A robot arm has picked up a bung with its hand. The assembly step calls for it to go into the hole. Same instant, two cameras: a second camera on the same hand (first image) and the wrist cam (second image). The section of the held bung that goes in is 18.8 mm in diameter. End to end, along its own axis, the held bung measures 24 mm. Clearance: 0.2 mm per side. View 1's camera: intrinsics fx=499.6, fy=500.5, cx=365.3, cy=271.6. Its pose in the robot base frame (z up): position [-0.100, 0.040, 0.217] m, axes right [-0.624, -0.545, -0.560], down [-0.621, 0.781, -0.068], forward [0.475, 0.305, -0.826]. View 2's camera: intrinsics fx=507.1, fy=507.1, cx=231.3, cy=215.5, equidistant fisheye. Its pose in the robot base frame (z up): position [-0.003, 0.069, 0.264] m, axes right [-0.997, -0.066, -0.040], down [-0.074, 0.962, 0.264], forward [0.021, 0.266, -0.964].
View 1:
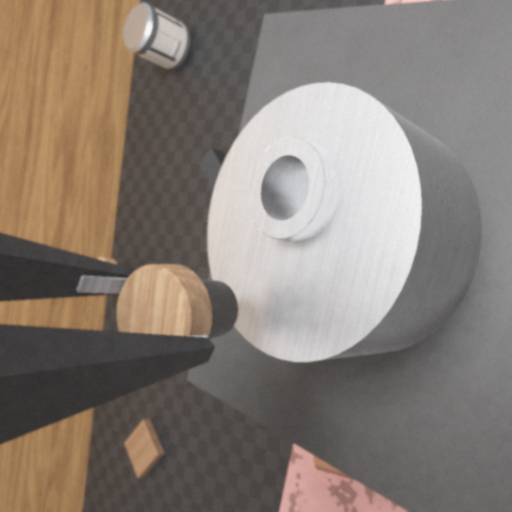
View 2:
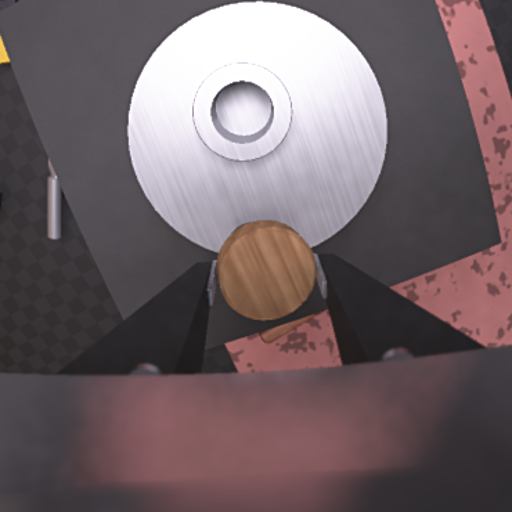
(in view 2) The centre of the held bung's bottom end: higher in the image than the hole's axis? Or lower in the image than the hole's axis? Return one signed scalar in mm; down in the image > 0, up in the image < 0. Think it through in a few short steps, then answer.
Leading end at (253, 247), hole at (242, 112)
Gap along the axis ≈ 5.2 mm
Pushed straight in, it lands at (253, 242)
Its miss has a component of 130.8 px down in the image
Scale that way ≈ 3.21 px/mm
Offset = 130.8 / 3.21 = 40.7 mm
=> 40.7
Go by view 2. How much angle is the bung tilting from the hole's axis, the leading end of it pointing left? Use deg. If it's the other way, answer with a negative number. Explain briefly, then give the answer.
Leading end at (253, 247)
20 mm back along its center line: (266, 270)
If it were straight, that would be at (253, 271)
The difference has a component of 13.1 px right
At about 3.71 px/mm, that's 13.1 / 3.71 = 3.5 mm
Its tail end leans asin(3.5 / 20) = 10° that way, so its leading end points left
=> 10
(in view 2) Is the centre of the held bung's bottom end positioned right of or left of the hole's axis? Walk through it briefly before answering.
Leading end at (253, 247), hole at (242, 112)
Gap along the axis ≈ 5.2 mm
Pushed straight in, it lands at (253, 242)
Its miss has a component of 11.8 px right
Scale that way ≈ 3.27 px/mm
Offset = 11.8 / 3.27 = 3.6 mm
=> right
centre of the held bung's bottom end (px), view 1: (216, 308)
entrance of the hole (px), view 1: (283, 187)
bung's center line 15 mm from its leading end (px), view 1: (178, 312)
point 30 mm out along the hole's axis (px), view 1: (197, 161)
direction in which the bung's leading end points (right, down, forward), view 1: [0.43, -0.02, 0.90]
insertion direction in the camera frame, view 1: [0.56, 0.07, 0.83]
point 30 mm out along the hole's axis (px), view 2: (239, 119)
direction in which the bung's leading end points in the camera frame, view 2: [-0.14, -0.25, 0.96]
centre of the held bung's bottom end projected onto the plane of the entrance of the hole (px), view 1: (230, 308)
